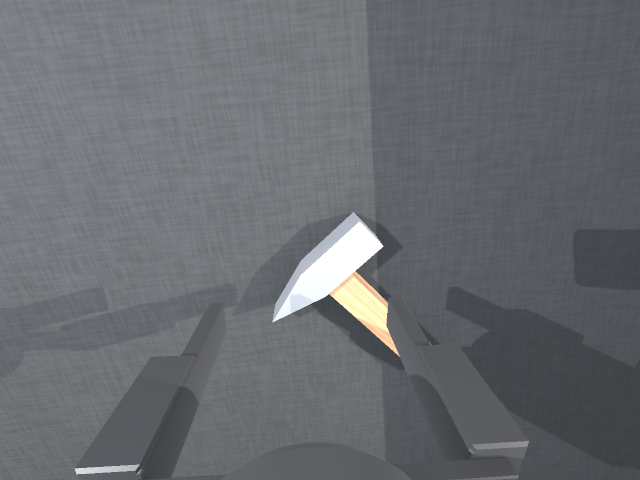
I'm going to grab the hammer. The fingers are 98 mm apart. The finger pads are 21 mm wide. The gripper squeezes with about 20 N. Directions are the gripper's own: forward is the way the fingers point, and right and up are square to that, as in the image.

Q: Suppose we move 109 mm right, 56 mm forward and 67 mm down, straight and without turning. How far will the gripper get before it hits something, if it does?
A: All the way

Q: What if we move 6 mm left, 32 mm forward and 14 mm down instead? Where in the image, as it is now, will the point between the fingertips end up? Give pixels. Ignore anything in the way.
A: [298, 305]

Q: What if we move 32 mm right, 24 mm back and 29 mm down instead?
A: [365, 379]

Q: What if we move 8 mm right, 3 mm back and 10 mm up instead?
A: [320, 302]

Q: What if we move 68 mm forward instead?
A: [306, 266]
